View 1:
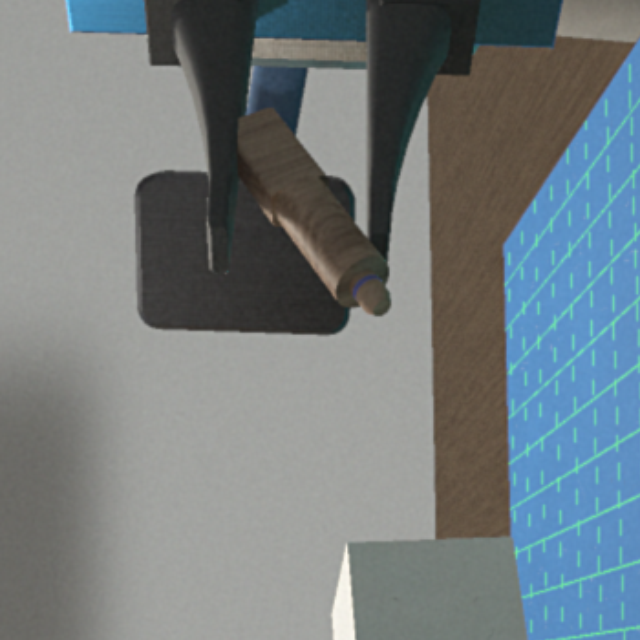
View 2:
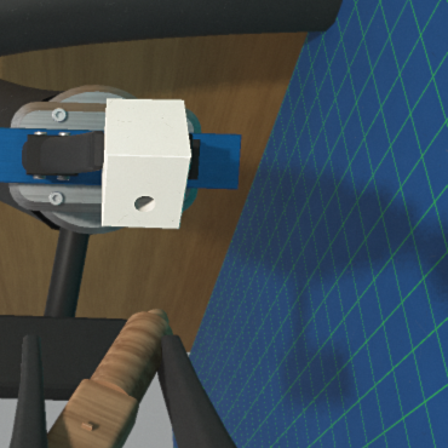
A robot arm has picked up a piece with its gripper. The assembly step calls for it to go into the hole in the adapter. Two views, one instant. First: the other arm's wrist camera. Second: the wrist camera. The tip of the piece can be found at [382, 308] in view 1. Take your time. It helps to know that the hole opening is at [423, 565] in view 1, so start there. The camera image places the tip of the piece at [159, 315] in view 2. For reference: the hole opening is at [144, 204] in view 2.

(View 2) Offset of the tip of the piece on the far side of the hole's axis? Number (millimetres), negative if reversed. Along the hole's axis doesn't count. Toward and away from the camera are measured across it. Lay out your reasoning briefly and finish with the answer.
View 2: tip at [159, 315], hole at [144, 204]
View 1: tip at [382, 308], hole at [423, 565]
Let g be the gap along the axis, d the offset away from view 2's camera, and s the offset to the right in view 2
s ≈ 1.6 mm
In view 2 it looks 19.7 mm out along the axis: 0.64 g + 0.77 d - 0.01 s = 19.7
In view 1 it looks 35.2 mm out along the axis: 0.92 g + 0.37 d - 0.13 s = 35.2
Solving: g = 42.3 mm, d = -9.6 mm
So: -9.6
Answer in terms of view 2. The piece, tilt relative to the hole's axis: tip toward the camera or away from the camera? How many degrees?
15 deg away
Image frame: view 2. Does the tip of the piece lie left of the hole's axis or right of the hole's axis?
right
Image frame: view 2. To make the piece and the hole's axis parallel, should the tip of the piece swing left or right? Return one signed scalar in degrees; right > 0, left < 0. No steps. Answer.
-20
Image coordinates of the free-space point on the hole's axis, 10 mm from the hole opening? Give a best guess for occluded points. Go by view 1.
[414, 487]
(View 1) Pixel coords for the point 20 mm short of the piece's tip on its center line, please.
[316, 221]
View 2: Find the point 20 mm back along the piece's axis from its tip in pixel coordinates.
[119, 383]
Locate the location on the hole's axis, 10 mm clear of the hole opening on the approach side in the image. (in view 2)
[146, 233]
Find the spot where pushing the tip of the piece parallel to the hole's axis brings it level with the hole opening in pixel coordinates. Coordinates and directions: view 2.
[149, 170]
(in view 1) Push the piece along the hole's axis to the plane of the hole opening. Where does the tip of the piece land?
[413, 597]
